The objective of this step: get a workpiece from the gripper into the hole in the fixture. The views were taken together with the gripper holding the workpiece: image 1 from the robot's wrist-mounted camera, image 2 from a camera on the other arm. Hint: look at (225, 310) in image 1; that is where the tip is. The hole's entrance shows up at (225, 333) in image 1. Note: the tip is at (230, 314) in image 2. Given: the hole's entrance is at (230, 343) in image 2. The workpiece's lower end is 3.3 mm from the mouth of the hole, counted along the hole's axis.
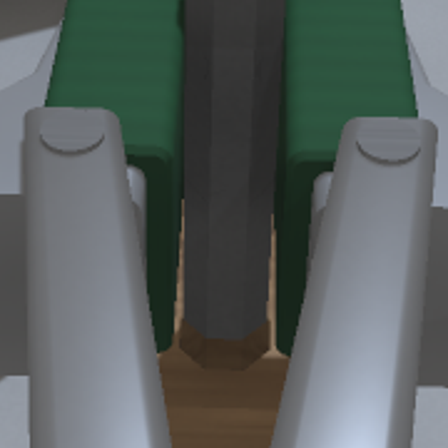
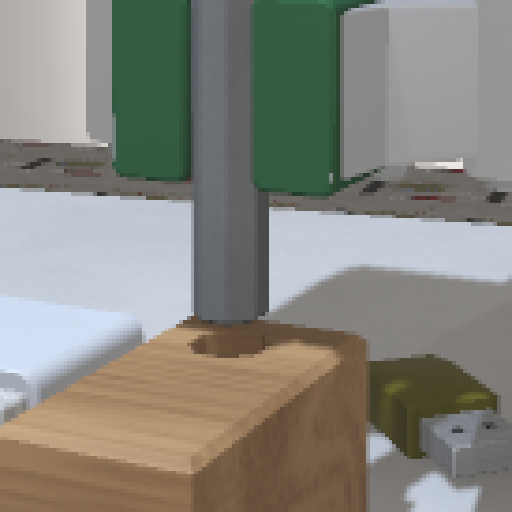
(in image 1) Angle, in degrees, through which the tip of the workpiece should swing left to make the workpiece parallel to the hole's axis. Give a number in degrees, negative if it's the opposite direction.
0
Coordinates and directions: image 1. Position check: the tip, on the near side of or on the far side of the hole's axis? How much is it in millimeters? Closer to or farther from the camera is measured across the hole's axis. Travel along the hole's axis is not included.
0.0 mm
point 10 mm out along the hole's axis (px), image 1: (227, 260)
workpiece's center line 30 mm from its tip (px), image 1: (233, 65)
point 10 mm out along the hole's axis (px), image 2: (229, 256)
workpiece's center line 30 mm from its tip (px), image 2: (230, 51)
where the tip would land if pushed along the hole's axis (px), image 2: (230, 343)
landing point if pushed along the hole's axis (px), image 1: (224, 333)
